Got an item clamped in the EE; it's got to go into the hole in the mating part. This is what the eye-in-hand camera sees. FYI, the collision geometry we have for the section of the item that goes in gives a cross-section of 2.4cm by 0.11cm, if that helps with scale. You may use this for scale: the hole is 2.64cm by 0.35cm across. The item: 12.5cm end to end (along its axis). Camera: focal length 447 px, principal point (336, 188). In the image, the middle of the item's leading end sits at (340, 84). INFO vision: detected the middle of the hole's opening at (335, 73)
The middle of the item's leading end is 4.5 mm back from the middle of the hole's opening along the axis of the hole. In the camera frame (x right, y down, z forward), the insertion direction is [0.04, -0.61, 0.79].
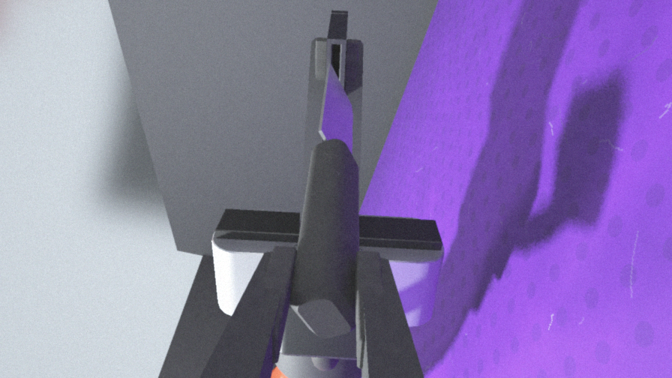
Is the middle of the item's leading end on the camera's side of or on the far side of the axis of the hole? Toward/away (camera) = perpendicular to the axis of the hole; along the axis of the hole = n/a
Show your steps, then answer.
Leading end at (340, 84), hole at (335, 73)
Gap along the axis ≈ 4.5 mm
Pushed straight in, it lands at (341, 80)
Its miss has a component of 6.4 px away from the camera
Scale that way ≈ 2.09 px/mm
Offset = 6.4 / 2.09 = 3.1 mm
Answer: Far side
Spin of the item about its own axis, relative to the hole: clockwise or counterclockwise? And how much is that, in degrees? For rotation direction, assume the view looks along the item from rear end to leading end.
Counterclockwise, 28°
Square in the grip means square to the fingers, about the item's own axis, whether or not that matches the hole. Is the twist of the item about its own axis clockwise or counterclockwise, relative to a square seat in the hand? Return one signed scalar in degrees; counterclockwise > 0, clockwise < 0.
28
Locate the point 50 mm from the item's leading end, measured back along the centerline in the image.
(336, 143)
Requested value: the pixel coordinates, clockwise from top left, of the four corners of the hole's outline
(332, 44), (340, 45), (338, 100), (330, 100)
